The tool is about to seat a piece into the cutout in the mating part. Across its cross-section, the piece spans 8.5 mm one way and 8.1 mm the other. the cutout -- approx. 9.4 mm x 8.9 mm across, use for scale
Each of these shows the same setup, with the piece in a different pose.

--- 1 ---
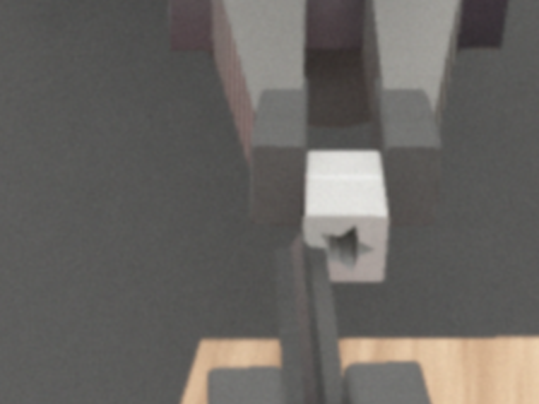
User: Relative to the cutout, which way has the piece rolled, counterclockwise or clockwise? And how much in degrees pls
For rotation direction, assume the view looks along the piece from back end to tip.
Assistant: Counterclockwise, 19.0°

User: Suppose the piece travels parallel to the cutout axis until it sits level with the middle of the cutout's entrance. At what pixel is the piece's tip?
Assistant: x=300, y=254

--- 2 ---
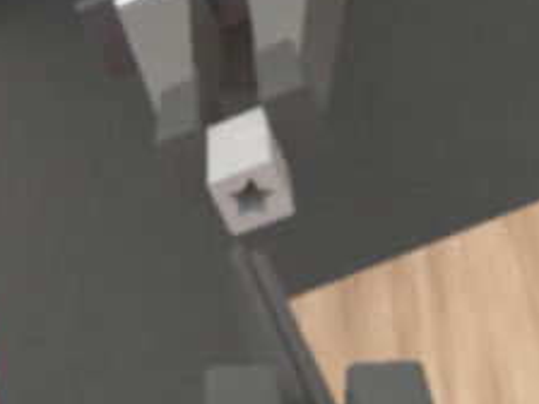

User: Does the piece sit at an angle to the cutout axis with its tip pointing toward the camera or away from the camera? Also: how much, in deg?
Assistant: Away, 2.4°

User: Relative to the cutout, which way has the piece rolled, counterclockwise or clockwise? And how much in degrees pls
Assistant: Clockwise, 1.4°

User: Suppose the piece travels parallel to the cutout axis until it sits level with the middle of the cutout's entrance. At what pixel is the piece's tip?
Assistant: x=233, y=175

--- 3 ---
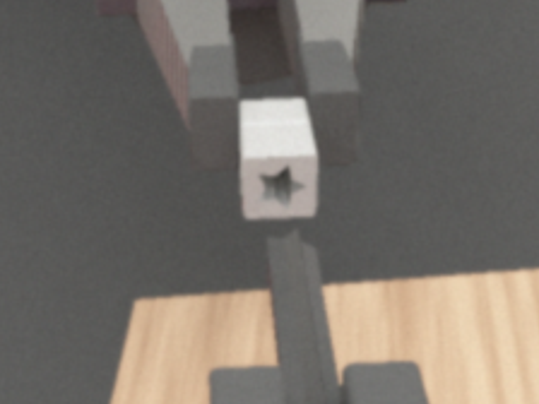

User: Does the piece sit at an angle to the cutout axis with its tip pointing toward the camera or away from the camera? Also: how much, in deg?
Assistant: 0.0°

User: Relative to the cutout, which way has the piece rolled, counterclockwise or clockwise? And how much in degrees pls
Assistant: 0.0°

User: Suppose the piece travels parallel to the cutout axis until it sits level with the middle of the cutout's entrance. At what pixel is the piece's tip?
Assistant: x=280, y=187

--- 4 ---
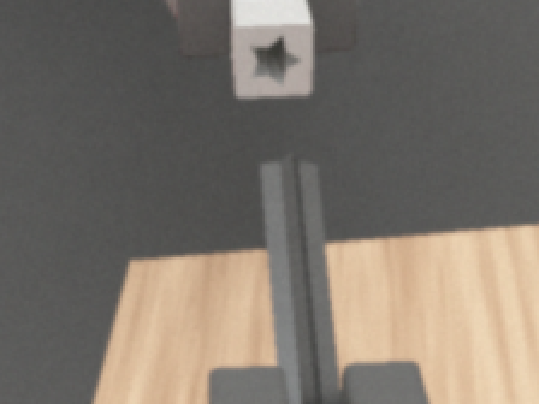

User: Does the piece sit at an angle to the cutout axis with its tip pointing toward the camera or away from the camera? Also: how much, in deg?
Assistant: Toward, 27.1°

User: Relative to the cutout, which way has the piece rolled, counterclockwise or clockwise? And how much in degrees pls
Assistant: Counterclockwise, 12.7°

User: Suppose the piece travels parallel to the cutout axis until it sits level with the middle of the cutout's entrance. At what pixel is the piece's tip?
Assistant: x=274, y=89
